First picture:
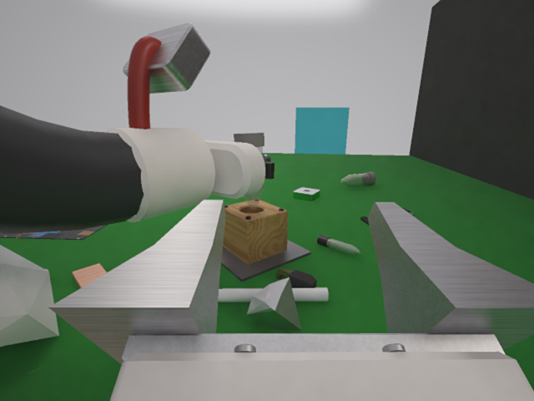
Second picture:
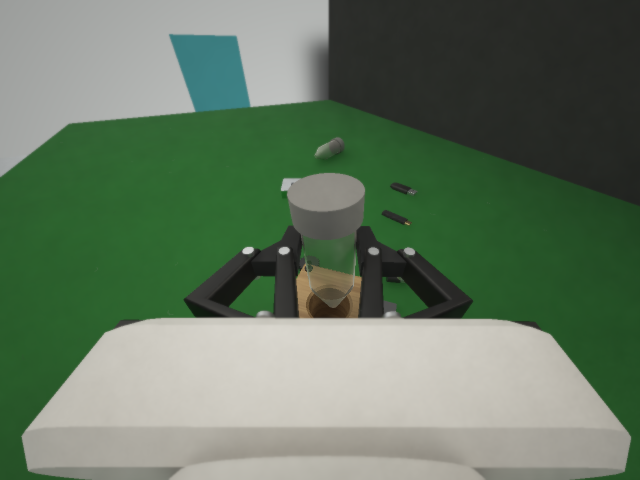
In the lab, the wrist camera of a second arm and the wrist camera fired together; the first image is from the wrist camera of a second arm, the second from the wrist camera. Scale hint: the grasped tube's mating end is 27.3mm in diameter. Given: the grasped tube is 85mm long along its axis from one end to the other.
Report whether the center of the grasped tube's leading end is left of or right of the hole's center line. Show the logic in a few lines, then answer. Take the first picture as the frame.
Bottom at (253, 209), hole at (251, 208)
Gap along the axis ≈ 0.3 mm
Pushed straight in, it lands at (253, 209)
Its miss has a component of 1.6 px right
Scale that way ≈ 0.86 px/mm
Offset = 1.6 / 0.86 = 1.9 mm
=> right
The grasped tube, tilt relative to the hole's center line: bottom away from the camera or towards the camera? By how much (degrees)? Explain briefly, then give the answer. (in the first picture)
If it were straight, the grasped tube would be seen about 72° from end-on
It's seen about 74° from end-on
Its back end leans 74 - 72 = 2° away from the camera, so its bottom points towards the camera
=> towards, 2°
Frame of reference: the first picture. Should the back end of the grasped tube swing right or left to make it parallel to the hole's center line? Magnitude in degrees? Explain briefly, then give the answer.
Bottom at (253, 209)
50 mm back along its center line: (250, 165)
If it were straight, that would be at (252, 165)
The difference has a component of 1.8 px left
At about 0.91 px/mm, that's 1.8 / 0.91 = 2.0 mm
Its back end leans asin(2.0 / 50) = 2° that way, so its bottom points right
=> right, 2°
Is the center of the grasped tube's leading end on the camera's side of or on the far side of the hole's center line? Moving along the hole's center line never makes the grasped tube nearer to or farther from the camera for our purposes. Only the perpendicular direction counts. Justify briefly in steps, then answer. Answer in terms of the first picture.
The first picture: bottom at (253, 209), hole at (251, 208)
The second picture: bottom at (333, 303), hole at (329, 303)
Let g be the gap along the axis, d the offset away from the first picture's camera, and s the offset to the right in the first picture
s ≈ 1.8 mm
In the first picture it looks -0.2 mm out along the axis: 0.95 g + 0.31 d = -0.2
In the second picture it looks 2.5 mm across the axis (right is positive): -0.63 d + 0.78 s = 2.5
Solving: g = 0.4 mm, d = -1.7 mm
=> camera's side
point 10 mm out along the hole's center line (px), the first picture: (251, 200)
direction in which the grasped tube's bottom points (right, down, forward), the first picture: [0.04, 0.96, 0.28]
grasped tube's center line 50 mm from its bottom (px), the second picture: (329, 249)
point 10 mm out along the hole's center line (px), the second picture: (329, 294)
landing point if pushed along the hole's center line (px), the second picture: (333, 303)
